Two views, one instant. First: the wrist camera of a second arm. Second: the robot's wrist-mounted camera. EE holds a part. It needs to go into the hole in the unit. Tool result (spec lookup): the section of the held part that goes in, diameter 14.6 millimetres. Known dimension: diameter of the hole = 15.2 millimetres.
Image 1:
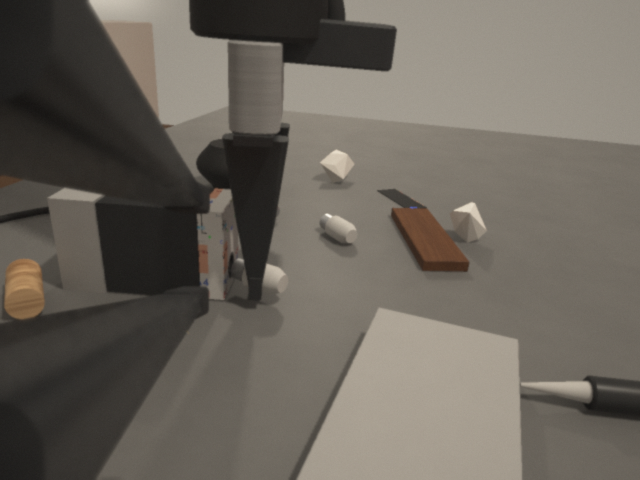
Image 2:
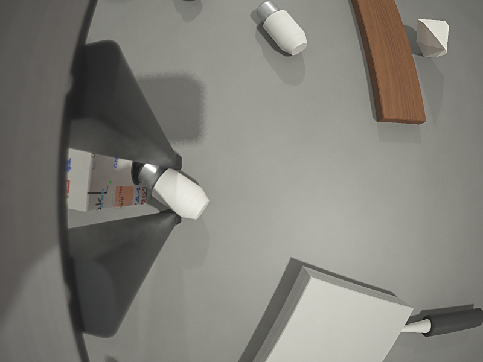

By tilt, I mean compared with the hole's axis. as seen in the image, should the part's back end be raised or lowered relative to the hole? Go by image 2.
it should be raised.
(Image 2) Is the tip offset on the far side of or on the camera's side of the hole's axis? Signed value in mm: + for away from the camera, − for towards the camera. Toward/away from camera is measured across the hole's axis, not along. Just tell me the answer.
1.9
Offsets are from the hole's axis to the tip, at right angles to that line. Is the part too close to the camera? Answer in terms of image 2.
No.
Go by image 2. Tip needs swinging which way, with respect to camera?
Toward the camera.
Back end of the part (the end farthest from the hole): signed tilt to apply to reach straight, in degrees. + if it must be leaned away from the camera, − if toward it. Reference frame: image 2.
2°
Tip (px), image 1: (234, 267)
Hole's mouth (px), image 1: (231, 265)
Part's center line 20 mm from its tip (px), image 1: (257, 275)
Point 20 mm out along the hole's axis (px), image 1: (259, 267)
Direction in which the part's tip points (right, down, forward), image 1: [-0.86, -0.24, 0.45]
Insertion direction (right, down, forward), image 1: [-1.00, -0.08, 0.03]
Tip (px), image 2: (143, 168)
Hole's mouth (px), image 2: (138, 168)
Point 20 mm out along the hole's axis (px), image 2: (171, 171)
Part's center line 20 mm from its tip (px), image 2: (171, 188)
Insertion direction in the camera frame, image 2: [-0.99, -0.11, 0.03]
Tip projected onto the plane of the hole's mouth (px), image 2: (139, 168)
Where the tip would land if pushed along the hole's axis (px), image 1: (231, 267)
